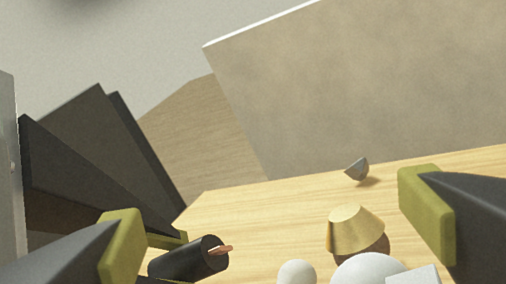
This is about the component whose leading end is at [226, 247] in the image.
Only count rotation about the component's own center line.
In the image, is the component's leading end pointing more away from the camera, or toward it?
Toward
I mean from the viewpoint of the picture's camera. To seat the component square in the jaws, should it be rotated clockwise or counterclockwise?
Clockwise
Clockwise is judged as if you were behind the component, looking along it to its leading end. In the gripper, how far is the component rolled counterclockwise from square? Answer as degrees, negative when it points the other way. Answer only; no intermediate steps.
-11
